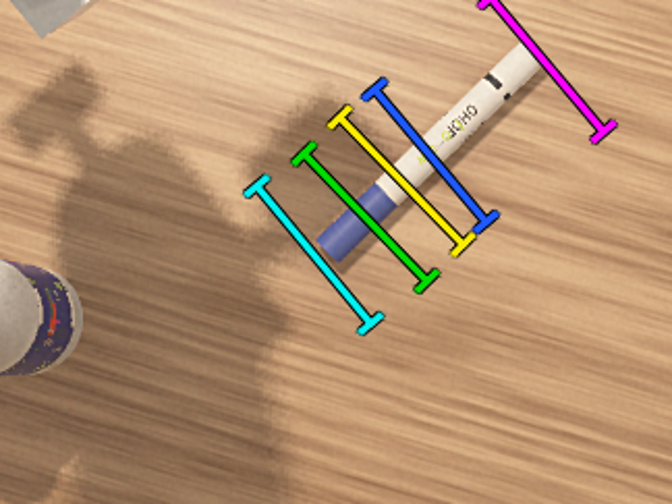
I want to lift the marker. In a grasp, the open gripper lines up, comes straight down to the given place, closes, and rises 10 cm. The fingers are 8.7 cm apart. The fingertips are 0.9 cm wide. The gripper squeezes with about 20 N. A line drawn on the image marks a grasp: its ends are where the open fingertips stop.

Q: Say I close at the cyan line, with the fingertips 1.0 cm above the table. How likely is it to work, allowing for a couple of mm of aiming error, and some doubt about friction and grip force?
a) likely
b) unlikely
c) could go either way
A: b
